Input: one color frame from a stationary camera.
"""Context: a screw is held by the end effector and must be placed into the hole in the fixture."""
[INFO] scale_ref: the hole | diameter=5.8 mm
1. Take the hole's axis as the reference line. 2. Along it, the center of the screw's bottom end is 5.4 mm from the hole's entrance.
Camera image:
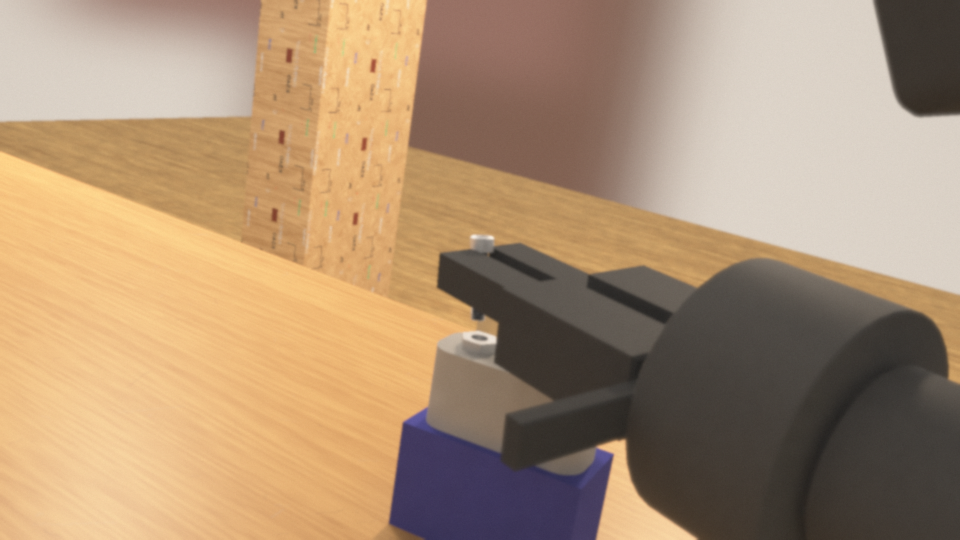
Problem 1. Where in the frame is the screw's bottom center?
x=477, y=319

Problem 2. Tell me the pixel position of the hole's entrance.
x=479, y=337

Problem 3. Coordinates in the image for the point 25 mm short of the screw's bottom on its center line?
x=481, y=244

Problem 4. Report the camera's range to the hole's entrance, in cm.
31.1 cm

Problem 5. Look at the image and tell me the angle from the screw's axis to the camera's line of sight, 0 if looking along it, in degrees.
79 deg

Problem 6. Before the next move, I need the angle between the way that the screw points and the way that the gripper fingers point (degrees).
99 deg

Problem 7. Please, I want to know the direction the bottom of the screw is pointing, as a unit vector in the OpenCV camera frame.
[-0.05, 0.99, 0.15]

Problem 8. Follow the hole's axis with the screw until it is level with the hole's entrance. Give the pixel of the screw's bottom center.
x=475, y=335

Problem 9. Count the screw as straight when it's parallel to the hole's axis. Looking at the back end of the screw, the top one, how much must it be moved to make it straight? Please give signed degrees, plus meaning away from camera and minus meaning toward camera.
-8°

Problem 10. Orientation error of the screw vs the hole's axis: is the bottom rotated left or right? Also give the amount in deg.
Right, 6 deg

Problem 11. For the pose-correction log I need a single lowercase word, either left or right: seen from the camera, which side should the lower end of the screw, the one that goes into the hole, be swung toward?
left

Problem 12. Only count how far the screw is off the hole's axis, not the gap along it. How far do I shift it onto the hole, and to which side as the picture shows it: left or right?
2 mm to the right

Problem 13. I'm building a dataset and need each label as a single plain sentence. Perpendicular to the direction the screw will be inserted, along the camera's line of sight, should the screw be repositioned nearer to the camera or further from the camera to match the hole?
It should be repositioned nearer to the camera.
